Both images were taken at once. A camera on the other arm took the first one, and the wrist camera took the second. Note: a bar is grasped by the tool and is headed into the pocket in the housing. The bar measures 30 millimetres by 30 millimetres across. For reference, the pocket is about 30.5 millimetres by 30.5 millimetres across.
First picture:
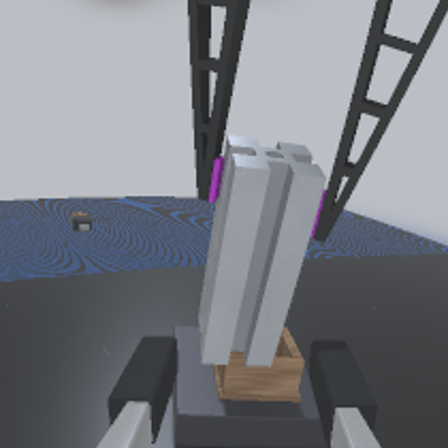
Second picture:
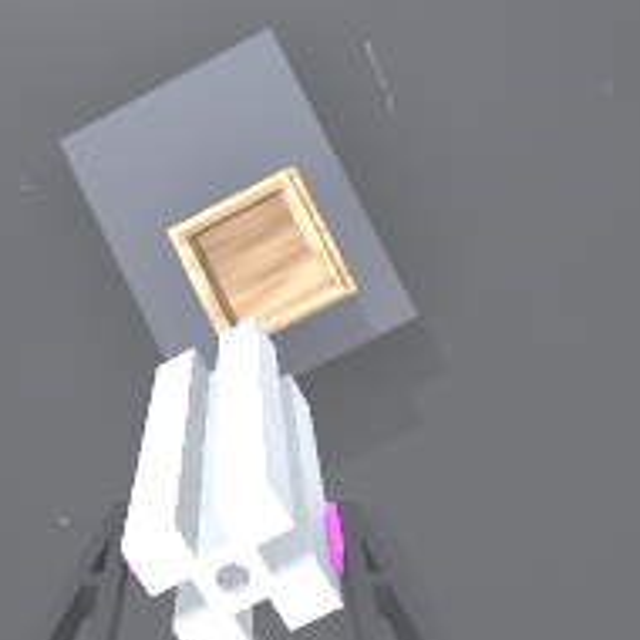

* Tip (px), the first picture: [233, 340]
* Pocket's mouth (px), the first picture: [260, 340]
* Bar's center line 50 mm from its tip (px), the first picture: [254, 245]
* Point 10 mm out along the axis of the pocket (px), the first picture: [263, 323]
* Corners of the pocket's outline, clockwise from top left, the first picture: [227, 326], [282, 330], [295, 356], [234, 352]
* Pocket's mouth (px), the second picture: [255, 260]
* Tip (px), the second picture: [233, 386]
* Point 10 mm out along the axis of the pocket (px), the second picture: [250, 261]
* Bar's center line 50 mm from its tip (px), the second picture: [233, 477]
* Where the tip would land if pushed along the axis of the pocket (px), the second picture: [240, 380]
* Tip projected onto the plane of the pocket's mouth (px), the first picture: [229, 365]

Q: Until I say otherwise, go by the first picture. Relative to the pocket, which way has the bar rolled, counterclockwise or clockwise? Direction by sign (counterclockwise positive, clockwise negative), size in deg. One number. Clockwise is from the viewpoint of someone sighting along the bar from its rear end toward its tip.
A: +1

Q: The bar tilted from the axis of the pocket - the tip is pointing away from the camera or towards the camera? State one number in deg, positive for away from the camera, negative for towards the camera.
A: +17

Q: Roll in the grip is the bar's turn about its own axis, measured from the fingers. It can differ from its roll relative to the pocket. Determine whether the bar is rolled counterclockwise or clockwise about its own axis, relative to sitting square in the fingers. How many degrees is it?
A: Counterclockwise, 29°

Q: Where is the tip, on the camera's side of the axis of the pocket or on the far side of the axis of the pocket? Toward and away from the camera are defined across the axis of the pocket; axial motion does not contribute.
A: Camera's side

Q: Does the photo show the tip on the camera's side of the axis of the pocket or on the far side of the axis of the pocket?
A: Camera's side

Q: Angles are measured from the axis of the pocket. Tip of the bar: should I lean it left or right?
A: Right.

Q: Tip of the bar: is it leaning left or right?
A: Left.

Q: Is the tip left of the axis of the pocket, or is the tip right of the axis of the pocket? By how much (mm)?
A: Left, 13 mm

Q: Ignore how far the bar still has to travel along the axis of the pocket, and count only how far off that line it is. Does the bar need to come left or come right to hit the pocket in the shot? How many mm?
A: Right, 13 mm

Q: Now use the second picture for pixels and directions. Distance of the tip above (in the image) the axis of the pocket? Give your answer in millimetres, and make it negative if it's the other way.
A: -34

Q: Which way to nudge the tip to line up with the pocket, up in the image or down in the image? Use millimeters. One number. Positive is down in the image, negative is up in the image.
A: -34

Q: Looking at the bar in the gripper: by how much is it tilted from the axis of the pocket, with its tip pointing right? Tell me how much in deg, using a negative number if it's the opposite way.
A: -8
